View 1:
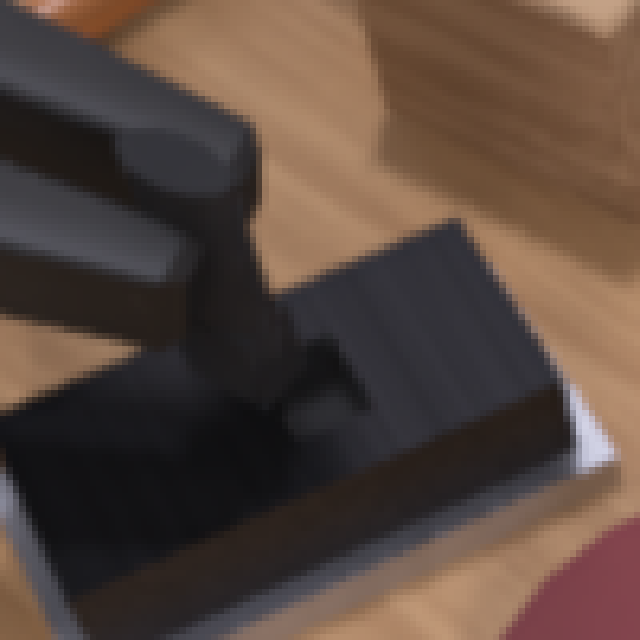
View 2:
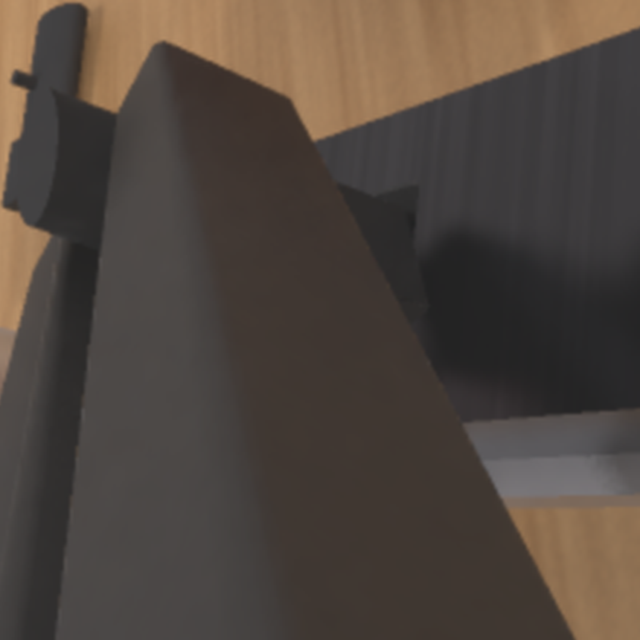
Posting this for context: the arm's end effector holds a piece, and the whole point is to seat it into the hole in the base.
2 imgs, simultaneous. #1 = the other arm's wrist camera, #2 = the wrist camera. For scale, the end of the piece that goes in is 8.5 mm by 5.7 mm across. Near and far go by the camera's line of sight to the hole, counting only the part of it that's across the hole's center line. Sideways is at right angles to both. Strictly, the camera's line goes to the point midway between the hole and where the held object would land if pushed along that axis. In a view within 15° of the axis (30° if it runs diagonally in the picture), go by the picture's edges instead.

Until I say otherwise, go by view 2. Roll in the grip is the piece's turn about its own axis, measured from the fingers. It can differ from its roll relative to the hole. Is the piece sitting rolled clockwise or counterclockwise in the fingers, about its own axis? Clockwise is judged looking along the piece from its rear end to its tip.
Clockwise
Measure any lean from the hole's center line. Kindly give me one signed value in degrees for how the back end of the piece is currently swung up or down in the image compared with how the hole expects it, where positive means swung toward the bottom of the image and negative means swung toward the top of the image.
-2°
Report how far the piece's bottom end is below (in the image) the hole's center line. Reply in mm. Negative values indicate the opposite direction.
1
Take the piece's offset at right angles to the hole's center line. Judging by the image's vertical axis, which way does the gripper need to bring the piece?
Up
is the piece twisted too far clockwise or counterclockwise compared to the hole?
counterclockwise
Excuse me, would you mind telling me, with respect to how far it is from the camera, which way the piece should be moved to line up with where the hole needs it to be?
Farther from the camera
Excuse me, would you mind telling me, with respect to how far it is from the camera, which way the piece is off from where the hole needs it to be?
Too near the camera
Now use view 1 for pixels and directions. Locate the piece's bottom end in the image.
(248, 369)
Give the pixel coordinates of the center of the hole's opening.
(315, 385)
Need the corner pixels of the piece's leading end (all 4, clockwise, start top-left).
(231, 328), (306, 367), (266, 410), (191, 371)
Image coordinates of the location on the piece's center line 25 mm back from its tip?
(176, 168)
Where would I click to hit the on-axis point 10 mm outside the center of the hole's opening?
(287, 307)
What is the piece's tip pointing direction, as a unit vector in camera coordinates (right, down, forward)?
[-0.01, 0.53, 0.85]
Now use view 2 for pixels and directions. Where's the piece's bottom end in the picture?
(392, 282)
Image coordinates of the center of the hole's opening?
(380, 257)
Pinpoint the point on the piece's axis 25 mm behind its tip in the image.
(48, 158)
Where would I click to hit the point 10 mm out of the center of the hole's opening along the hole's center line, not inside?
(257, 219)
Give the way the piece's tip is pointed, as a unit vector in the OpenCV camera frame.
[0.86, 0.35, 0.38]
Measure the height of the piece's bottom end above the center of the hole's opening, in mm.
2 mm
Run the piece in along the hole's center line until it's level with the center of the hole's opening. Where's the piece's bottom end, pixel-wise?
(417, 289)
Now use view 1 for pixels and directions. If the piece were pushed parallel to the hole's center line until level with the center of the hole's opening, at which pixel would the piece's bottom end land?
(254, 384)
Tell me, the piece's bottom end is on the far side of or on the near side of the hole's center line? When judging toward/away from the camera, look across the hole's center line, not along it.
Far side
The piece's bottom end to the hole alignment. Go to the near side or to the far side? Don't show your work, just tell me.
Near side
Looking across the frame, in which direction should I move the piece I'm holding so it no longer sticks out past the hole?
To the right.
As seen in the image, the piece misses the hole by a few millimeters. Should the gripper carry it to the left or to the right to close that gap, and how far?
To the right, 5 mm
